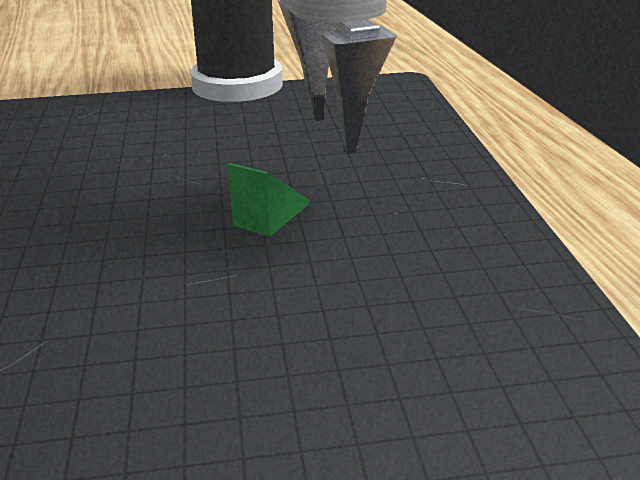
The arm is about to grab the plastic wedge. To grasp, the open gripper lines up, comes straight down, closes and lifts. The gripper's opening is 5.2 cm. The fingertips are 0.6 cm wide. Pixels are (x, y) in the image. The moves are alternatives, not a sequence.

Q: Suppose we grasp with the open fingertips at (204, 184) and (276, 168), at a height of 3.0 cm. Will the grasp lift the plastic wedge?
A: No.

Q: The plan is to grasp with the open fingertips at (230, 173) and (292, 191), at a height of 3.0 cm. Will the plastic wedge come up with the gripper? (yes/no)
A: yes
